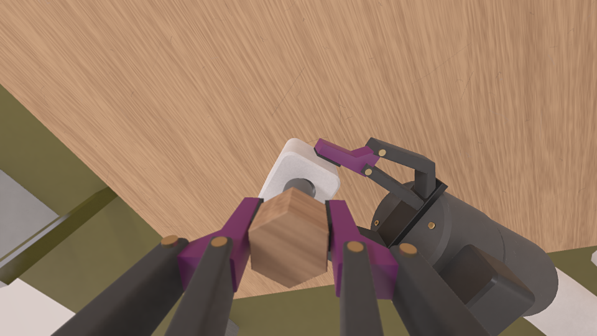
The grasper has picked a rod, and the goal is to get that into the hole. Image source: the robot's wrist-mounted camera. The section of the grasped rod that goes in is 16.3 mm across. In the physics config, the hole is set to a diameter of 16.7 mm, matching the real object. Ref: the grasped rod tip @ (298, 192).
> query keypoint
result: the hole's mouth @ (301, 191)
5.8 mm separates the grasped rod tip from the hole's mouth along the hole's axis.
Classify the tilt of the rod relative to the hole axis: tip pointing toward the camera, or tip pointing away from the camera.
away
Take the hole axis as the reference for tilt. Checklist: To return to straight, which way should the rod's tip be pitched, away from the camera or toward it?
The tip should be pitched 4° toward the camera.
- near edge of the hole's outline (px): (302, 178)
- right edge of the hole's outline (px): (315, 193)
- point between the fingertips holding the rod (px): (294, 211)
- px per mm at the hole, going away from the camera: 1.6
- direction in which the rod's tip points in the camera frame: [0.05, -0.27, 0.96]
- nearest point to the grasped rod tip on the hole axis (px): (301, 196)
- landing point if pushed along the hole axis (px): (298, 187)
